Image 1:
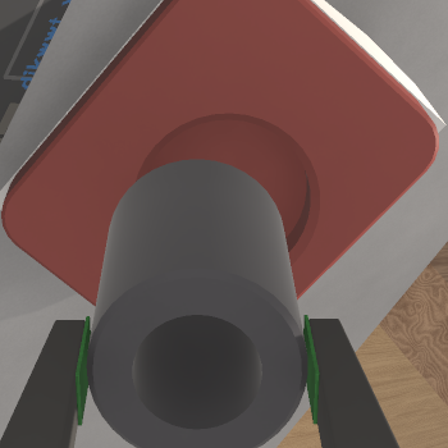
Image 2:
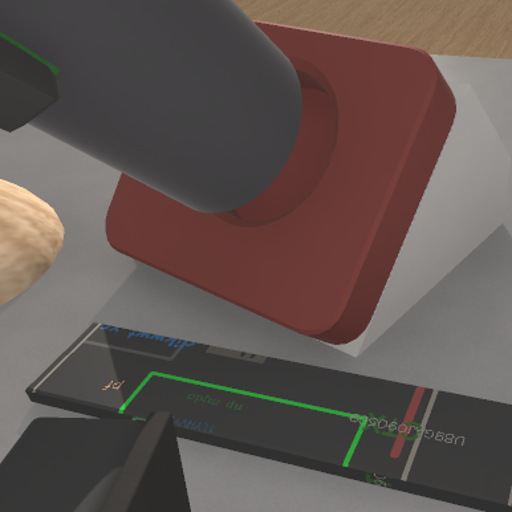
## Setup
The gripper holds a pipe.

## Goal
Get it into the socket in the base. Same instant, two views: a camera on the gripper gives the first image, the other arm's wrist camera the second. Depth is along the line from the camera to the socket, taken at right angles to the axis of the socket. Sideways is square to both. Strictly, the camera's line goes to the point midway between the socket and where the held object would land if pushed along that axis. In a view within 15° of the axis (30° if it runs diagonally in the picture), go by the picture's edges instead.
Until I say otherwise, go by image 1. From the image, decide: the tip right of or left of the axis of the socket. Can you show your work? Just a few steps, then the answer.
Tip at x=196, y=244, socket at x=226, y=205
Gap along the axis ≈ 18.4 mm
Pushed straight in, it lands at x=194, y=214
Its miss has a component of 32.2 px left
Scale that way ≈ 4.37 px/mm
Offset = 32.2 / 4.37 = 7.4 mm
=> left
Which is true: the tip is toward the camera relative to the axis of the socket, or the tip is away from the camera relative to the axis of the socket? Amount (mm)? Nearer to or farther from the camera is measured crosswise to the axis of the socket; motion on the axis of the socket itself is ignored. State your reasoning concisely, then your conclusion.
Image 1: tip at x=196, y=244, socket at x=226, y=205
Image 2: tip at x=226, y=126, socket at x=262, y=141
Let g be the gap along the axis, d the offset away from image 1's camera, and s the offset to the right in image 1
s ≈ -7.4 mm
In image 1 it looks 7.3 mm out along the axis: 0.34 g + 0.94 d + 0.04 s = 7.3
In image 2 it looks 7.7 mm out along the axis: 0.7 g - 0.33 d + 0.63 s = 7.7
Solving: g = 18.3 mm, d = 1.4 mm
=> away, 1.4 mm
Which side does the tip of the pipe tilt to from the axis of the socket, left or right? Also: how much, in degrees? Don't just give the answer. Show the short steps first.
Tip at x=196, y=244
50 mm back along its center line: x=197, y=350
If it were straight, that would be at x=201, y=347
The difference has a component of 5.2 px left
At about 5.63 px/mm, that's 5.2 / 5.63 = 0.9 mm
Its rear end leans asin(0.9 / 50) = 1° that way, so its tip points right
=> right, 1°
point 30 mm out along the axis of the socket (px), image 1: x=232, y=254
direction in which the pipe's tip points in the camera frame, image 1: [0.01, -0.45, 0.89]
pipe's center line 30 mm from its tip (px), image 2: x=116, y=44
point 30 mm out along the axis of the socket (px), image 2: x=174, y=73
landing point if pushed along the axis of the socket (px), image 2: x=275, y=162
